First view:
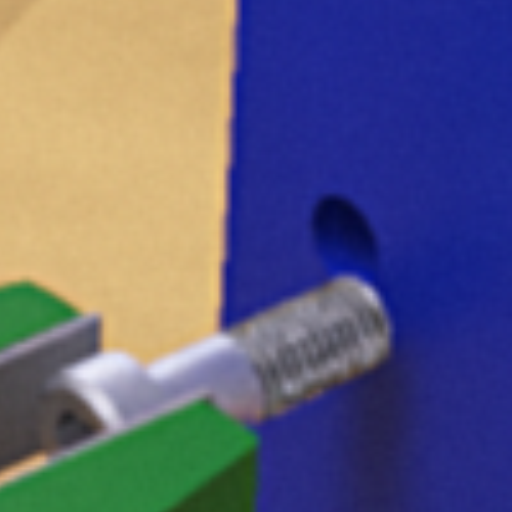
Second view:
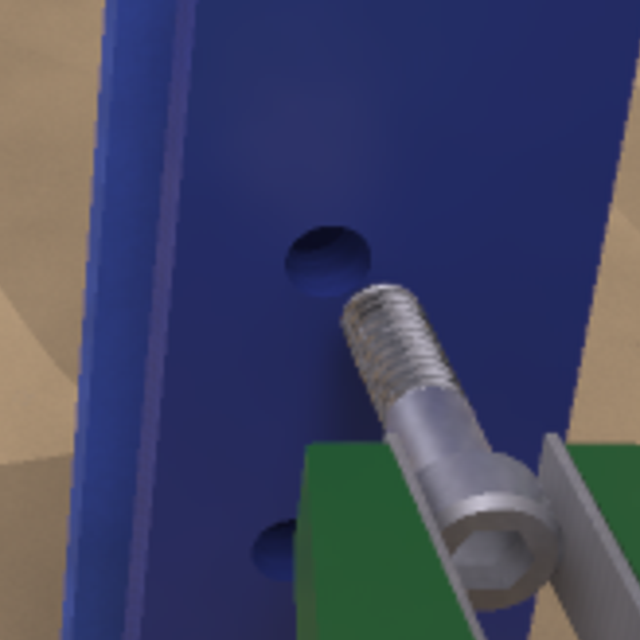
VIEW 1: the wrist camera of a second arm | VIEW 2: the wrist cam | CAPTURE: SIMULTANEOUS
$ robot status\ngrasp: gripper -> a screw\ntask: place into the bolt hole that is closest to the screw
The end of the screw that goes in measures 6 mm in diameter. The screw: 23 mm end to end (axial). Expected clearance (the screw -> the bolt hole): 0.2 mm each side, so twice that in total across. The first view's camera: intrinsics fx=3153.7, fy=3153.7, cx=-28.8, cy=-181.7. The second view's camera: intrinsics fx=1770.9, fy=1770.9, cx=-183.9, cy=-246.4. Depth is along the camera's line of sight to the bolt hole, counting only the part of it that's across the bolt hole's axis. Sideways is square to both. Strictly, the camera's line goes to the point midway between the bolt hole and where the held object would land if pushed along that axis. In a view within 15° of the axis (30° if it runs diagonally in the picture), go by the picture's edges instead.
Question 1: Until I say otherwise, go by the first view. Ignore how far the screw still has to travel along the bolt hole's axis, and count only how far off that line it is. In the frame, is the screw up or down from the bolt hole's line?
It's down from the line in the frame.
